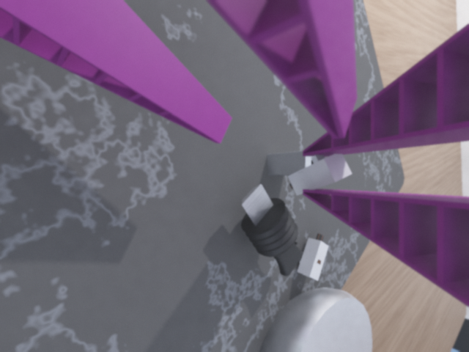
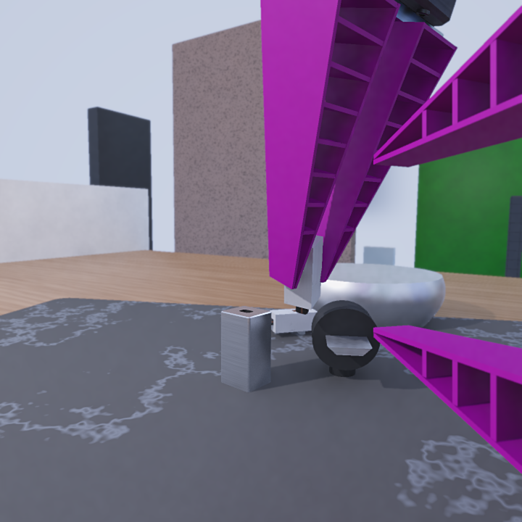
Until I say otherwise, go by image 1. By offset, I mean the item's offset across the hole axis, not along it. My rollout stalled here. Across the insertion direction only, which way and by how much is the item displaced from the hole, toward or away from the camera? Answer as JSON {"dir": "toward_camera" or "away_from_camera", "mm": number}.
{"dir": "toward_camera", "mm": 23.3}
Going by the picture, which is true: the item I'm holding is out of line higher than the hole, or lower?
lower
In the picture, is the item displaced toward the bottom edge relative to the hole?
Yes
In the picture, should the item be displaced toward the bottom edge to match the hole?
No
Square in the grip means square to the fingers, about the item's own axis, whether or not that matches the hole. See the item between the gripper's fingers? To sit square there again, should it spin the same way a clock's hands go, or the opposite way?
It should spin the same way as a clock's hands, by 19°.
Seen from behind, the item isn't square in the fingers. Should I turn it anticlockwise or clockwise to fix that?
clockwise
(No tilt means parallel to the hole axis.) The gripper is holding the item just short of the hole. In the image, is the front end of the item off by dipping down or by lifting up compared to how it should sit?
down
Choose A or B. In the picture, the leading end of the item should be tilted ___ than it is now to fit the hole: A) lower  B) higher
B
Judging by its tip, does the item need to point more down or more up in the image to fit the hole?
up
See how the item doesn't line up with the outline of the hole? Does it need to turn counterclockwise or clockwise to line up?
clockwise
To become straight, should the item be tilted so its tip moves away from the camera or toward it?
It should be tilted so its tip moves toward the camera.
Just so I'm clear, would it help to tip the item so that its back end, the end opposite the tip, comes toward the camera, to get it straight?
No
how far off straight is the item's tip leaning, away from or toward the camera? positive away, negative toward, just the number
+14°
